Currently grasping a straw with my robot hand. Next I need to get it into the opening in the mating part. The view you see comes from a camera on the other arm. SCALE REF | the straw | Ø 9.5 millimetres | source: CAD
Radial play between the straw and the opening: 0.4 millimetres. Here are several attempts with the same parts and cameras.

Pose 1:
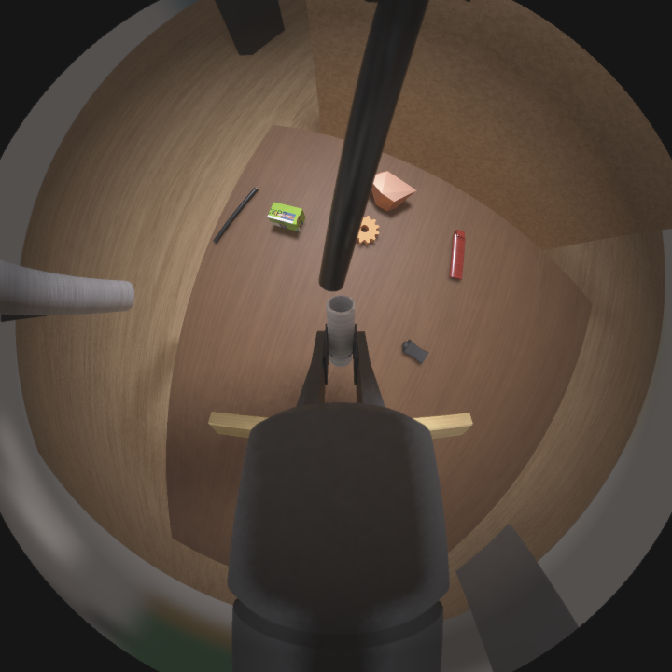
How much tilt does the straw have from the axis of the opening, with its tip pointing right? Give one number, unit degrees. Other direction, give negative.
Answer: -10
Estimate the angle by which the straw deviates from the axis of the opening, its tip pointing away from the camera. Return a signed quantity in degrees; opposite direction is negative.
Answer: 10
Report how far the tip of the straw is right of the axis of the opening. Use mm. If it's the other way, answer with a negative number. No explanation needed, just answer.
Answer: -3.6
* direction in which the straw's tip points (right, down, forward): [-0.16, 0.50, 0.85]

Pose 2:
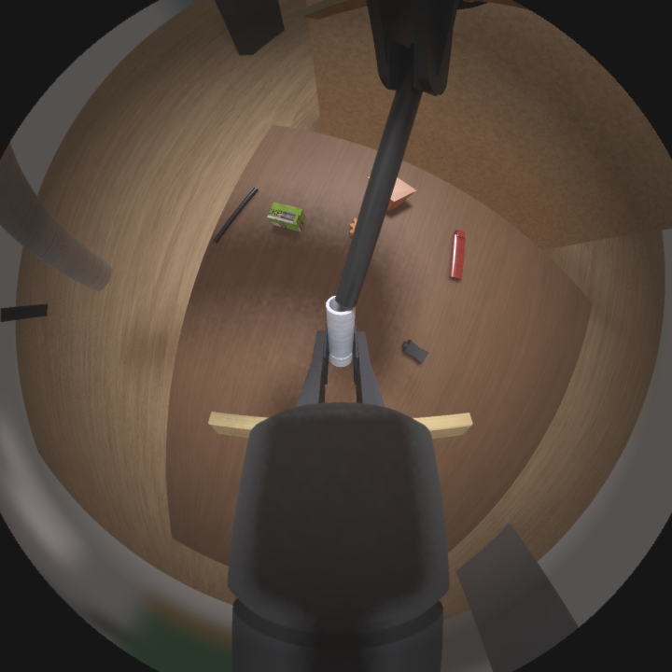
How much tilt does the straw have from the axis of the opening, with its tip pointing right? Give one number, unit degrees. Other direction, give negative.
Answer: -15
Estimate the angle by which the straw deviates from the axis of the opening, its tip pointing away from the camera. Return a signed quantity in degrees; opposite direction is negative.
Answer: -16
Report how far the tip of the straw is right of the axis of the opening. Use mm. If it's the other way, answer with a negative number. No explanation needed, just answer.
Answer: 2.0
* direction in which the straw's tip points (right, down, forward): [-0.24, 0.81, 0.54]

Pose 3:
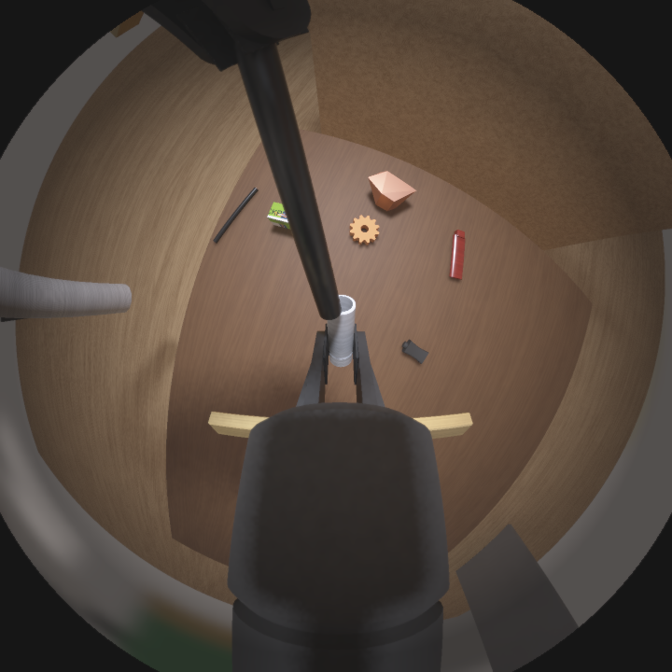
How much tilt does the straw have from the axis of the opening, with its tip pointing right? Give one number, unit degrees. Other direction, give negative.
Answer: 9
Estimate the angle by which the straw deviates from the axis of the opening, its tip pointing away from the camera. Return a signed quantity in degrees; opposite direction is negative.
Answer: 5
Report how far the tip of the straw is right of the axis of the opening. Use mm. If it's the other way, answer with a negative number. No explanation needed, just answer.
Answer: -4.5
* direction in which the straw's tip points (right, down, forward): [0.17, 0.57, 0.81]

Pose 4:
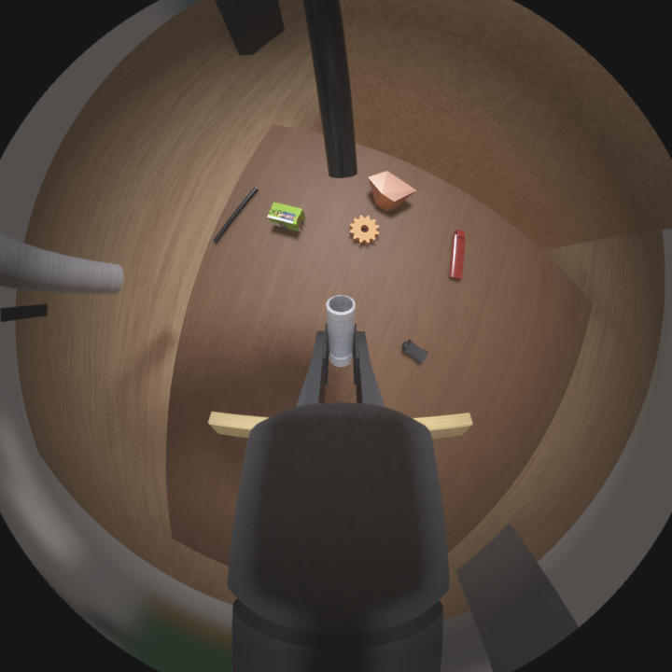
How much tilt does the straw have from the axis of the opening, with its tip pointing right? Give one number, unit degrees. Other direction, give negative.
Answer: 5
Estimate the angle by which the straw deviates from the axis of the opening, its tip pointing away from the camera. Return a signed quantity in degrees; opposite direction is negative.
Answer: 7
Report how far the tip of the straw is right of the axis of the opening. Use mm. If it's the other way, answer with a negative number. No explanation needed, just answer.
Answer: 0.8
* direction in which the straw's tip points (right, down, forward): [0.10, 0.55, 0.83]

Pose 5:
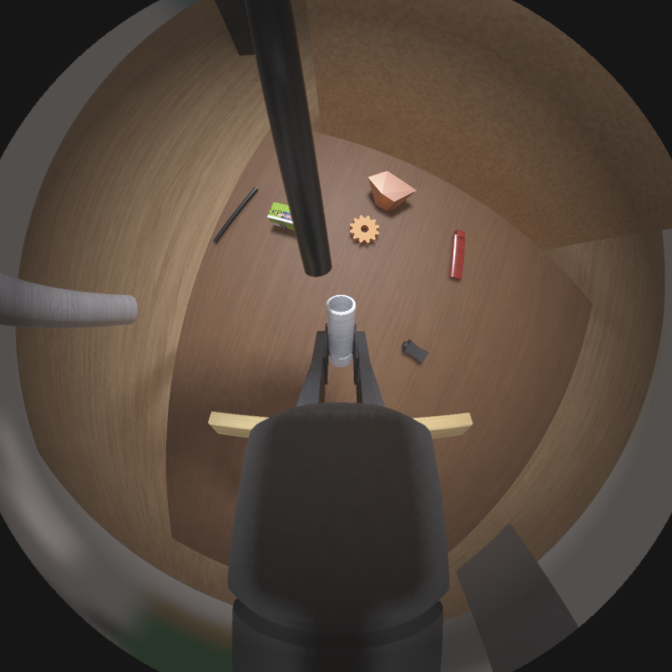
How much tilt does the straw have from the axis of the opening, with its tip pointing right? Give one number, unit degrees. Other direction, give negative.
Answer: 5
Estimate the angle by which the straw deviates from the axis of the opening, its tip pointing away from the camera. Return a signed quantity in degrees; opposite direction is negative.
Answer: 6
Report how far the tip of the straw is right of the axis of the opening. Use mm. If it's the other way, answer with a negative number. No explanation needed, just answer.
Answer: -8.1
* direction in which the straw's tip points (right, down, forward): [0.10, 0.56, 0.82]

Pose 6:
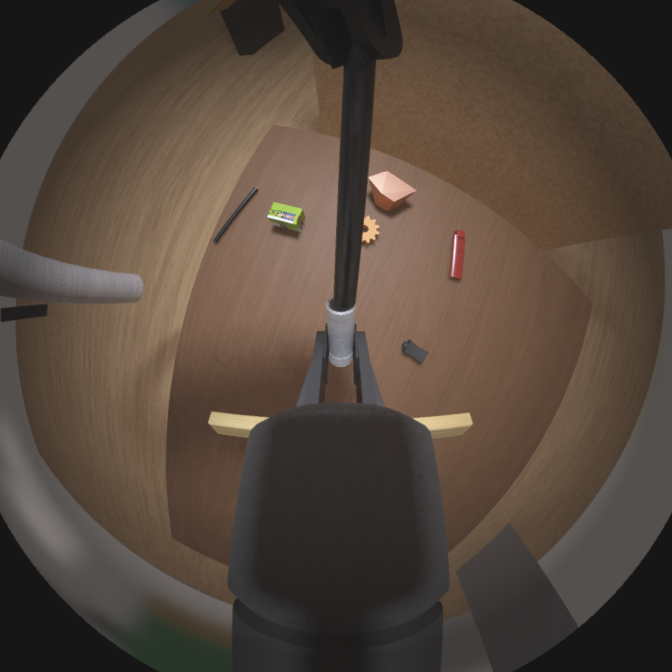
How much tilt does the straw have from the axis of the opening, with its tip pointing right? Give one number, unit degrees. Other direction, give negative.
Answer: -3
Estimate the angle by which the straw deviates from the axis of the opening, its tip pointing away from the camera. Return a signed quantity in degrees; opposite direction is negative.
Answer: -5
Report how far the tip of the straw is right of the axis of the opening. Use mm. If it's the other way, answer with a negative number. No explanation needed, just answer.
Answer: 1.6
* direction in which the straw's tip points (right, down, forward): [-0.04, 0.71, 0.70]

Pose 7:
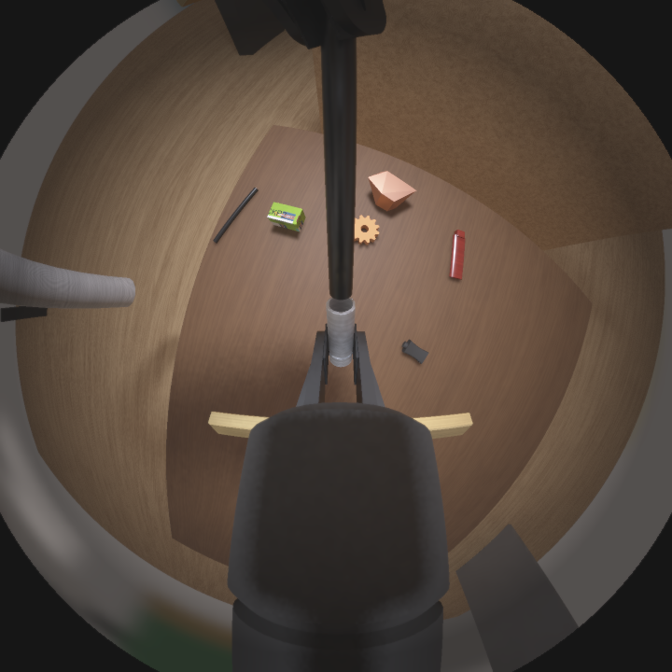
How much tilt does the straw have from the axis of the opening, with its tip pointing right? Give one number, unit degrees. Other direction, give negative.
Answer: 0
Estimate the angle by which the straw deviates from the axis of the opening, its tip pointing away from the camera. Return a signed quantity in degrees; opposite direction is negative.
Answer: 0
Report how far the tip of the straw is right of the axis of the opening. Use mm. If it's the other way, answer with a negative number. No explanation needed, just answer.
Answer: 0.0
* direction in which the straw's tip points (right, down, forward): [0.01, 0.65, 0.76]
